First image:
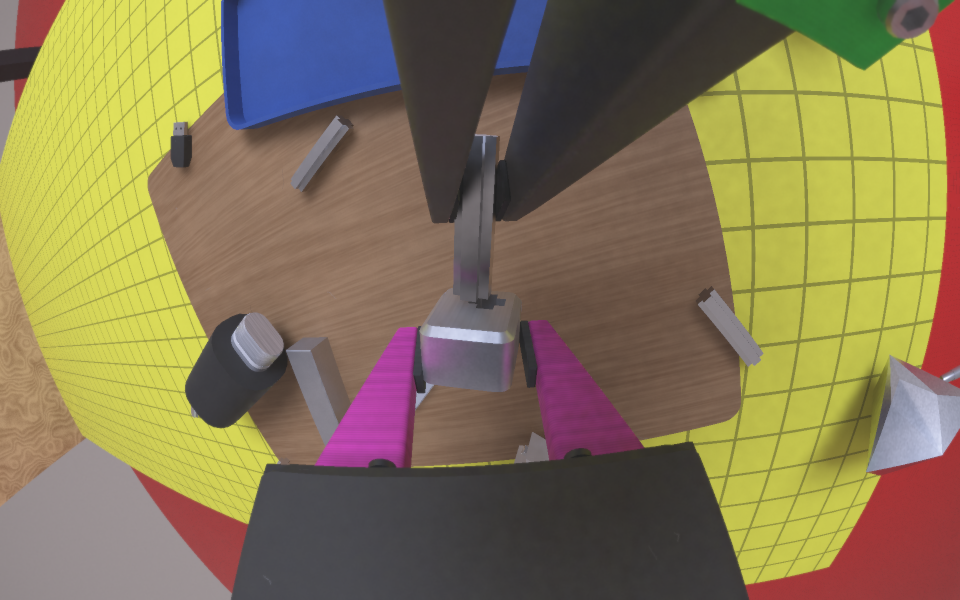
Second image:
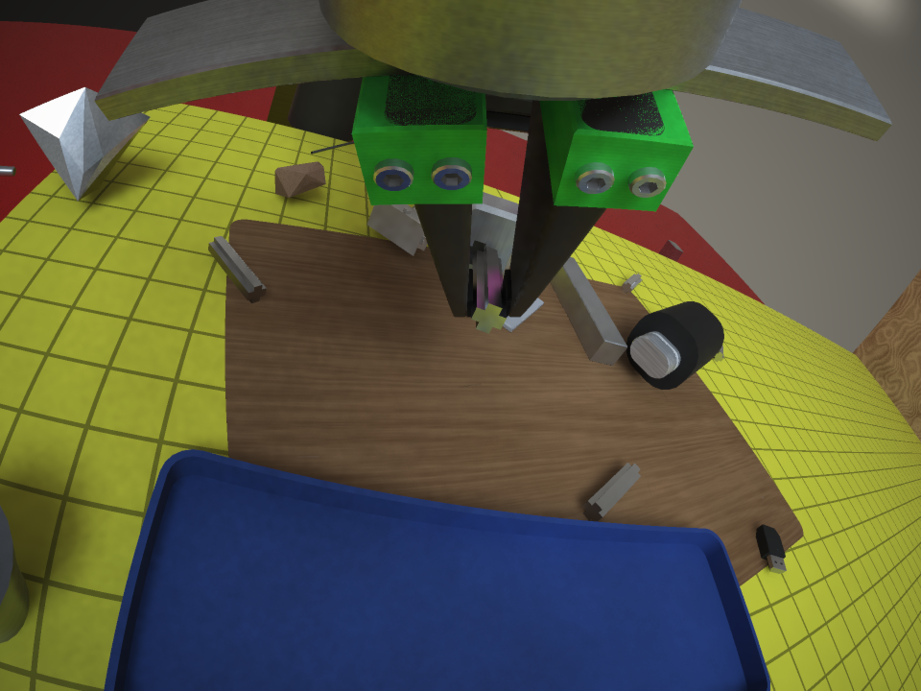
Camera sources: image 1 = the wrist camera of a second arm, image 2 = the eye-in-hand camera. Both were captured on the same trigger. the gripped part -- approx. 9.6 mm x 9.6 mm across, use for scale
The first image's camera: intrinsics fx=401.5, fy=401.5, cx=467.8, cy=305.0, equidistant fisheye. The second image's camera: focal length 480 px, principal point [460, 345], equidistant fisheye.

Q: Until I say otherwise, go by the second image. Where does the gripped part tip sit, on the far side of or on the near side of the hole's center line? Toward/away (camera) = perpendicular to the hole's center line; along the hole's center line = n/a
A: far side
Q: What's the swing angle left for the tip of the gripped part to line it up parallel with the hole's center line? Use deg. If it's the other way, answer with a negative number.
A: 2
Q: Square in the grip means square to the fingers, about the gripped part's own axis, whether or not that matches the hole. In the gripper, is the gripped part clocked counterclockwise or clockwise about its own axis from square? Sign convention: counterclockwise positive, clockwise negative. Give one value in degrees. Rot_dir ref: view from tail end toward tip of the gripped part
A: -22
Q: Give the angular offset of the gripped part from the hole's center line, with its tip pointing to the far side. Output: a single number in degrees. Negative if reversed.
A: 2
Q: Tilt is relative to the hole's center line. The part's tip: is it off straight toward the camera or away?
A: Away, by 2°.
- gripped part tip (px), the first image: [472, 293]
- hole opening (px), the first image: [487, 301]
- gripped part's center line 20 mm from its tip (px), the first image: [475, 222]
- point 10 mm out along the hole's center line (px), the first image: [487, 266]
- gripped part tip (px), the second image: [486, 258]
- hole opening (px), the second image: [476, 253]
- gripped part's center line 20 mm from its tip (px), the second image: [487, 283]
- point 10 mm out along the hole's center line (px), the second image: [476, 265]
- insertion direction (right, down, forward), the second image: [0.00, -0.60, 0.80]
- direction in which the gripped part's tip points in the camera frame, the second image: [0.03, -0.57, 0.82]
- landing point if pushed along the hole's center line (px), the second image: [486, 256]
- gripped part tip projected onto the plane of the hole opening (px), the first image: [472, 299]
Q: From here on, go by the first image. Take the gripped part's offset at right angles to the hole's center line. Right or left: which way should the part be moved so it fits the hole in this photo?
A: right
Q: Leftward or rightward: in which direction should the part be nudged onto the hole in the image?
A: Rightward
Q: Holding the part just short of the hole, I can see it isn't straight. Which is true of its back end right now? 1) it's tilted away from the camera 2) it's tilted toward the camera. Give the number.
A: 2
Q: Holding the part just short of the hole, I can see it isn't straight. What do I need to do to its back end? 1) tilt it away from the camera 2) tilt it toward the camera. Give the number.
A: 1
